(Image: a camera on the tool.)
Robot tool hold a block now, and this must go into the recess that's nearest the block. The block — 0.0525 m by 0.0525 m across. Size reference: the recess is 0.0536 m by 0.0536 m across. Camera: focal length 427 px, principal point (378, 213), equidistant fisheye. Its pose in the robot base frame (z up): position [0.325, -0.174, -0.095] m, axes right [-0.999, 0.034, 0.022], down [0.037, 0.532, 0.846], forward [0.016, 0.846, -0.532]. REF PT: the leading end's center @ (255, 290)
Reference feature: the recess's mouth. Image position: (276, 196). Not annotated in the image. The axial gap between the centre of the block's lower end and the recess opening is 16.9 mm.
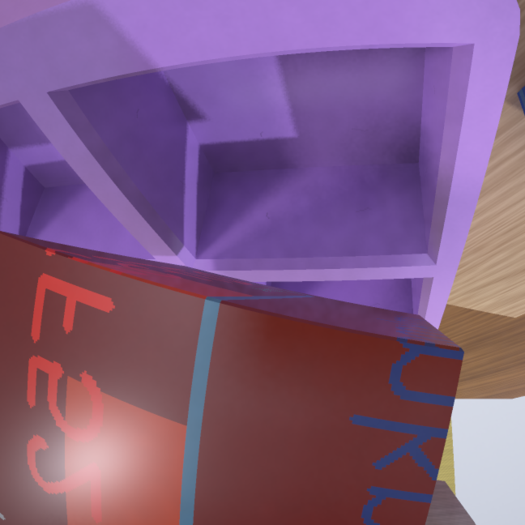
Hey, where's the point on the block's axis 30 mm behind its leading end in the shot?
(227, 473)
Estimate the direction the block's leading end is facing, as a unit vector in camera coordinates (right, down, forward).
[0.18, -0.97, 0.17]
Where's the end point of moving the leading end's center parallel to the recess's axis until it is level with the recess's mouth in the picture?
(267, 195)
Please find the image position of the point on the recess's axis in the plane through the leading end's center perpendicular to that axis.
(265, 291)
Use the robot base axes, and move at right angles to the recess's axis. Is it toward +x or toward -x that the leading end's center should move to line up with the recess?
-x
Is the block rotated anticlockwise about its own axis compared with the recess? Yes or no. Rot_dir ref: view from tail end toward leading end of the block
no
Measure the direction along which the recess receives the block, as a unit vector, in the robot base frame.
[0.00, 0.00, -1.00]
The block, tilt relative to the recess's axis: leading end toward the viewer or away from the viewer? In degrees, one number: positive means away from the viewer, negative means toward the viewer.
-24.2
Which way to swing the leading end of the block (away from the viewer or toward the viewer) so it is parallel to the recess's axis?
away
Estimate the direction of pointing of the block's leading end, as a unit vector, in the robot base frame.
[-0.21, -0.36, -0.91]
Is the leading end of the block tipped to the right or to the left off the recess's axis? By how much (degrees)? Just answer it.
right, 5.0 deg
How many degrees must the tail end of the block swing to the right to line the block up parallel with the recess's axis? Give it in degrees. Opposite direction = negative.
5.0
